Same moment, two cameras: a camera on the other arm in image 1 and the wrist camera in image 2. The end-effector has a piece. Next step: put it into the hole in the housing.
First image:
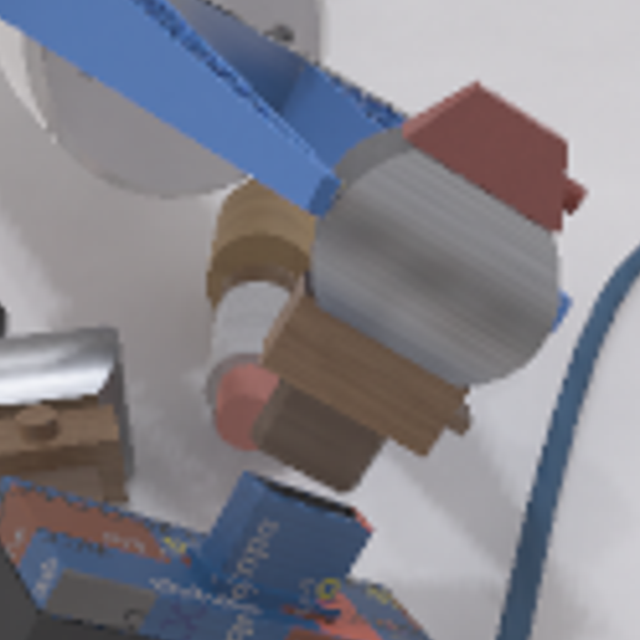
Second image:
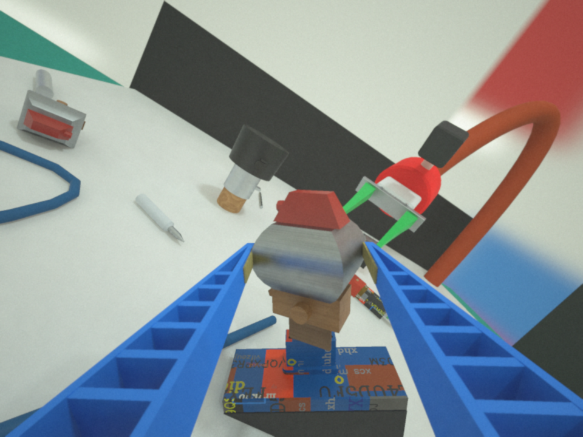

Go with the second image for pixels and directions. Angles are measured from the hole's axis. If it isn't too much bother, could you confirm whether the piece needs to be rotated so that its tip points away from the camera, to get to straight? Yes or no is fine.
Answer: Yes

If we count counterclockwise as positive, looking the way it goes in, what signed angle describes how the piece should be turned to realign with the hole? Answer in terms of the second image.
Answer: 28°

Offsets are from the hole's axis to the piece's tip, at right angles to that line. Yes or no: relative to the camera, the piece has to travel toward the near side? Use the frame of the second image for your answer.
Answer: No

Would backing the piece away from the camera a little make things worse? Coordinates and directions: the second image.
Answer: No
